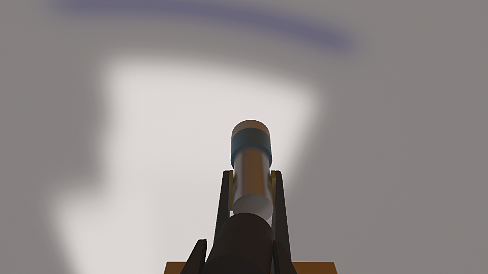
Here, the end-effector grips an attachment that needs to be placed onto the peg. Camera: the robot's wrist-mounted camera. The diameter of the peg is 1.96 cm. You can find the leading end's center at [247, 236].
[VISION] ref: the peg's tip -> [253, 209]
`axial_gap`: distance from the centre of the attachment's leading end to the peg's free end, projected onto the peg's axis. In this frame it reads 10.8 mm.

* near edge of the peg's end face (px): [252, 193]
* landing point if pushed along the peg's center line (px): [246, 220]
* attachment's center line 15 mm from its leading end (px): [241, 255]
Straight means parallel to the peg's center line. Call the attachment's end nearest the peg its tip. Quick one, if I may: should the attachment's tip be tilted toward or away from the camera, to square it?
Toward
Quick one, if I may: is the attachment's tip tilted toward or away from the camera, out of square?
Away
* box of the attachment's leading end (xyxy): [220, 212, 274, 260]
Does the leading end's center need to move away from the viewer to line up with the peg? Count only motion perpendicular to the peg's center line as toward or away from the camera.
no
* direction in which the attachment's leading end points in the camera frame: [0.16, -0.27, 0.95]
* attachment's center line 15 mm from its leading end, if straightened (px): [247, 263]
